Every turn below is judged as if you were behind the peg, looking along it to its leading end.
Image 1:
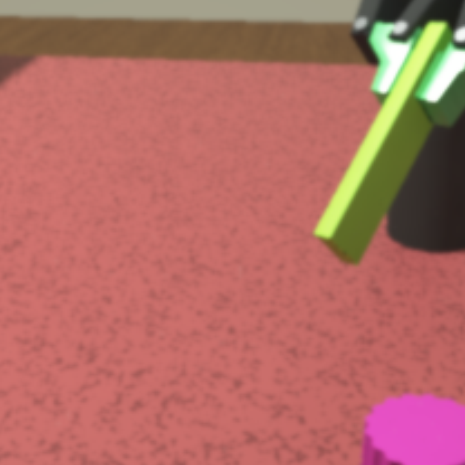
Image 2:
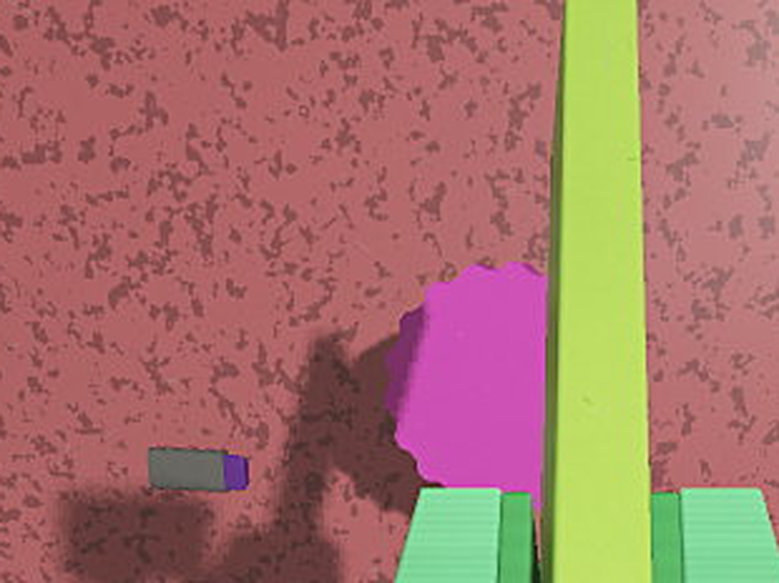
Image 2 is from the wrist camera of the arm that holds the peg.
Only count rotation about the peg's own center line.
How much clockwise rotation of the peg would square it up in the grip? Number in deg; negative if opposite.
-6
